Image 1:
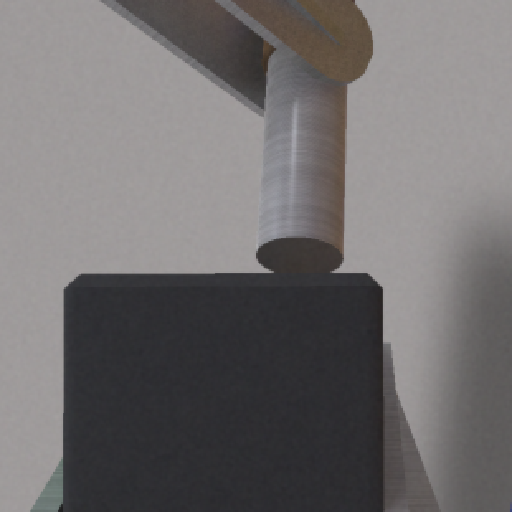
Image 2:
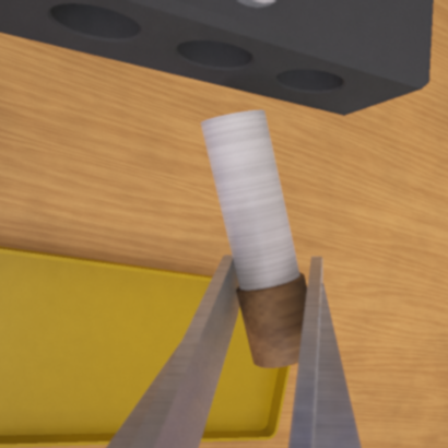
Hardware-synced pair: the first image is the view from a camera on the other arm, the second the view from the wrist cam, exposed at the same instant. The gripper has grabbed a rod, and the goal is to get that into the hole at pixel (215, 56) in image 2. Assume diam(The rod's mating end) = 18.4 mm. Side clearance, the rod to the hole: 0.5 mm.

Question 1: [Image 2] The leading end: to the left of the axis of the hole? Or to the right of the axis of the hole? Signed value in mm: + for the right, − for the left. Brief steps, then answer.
Leading end at (232, 117), hole at (215, 56)
Gap along the axis ≈ 12.2 mm
Pushed straight in, it lands at (234, 74)
Its miss has a component of 20.8 px to the right
Scale that way ≈ 3.76 px/mm
Offset = 20.8 / 3.76 = 5.5 mm
Final answer: +5.5
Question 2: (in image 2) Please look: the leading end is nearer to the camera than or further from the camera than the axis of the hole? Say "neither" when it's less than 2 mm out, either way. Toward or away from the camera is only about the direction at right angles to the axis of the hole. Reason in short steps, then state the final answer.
Image 2: leading end at (232, 117), hole at (215, 56)
Image 1: leading end at (299, 257), hole at (251, 311)
Let g be the gap along the axis, d the offset away from image 2's camera, and s the offset to the right in image 2
s ≈ 5.5 mm
In image 2 it looks 15.6 mm out along the axis: 0.94 g + 0.34 d - 0.01 s = 15.6
In image 1 it looks 10.1 mm across the axis (right is positive): 0.96 d - 0.28 s = 10.1
Solving: g = 12.3 mm, d = 12.1 mm
Final answer: further
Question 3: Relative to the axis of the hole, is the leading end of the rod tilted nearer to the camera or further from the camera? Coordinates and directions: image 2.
nearer
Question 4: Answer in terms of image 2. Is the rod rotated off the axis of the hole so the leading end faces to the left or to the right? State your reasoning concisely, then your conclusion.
Leading end at (232, 117)
50 mm back along its center line: (271, 285)
If it were straight, that would be at (224, 293)
The difference has a component of 48.0 px to the right
At about 3.46 px/mm, that's 48.0 / 3.46 = 13.9 mm
Its back end leans asin(13.9 / 50) = 16° that way, so its leading end points to the left
Final answer: left
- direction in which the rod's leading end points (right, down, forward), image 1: [-0.01, 0.94, -0.34]
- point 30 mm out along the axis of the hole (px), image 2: (209, 170)
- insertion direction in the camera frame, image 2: [0.05, -1.00, 0.00]
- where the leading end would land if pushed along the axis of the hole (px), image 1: (299, 315)
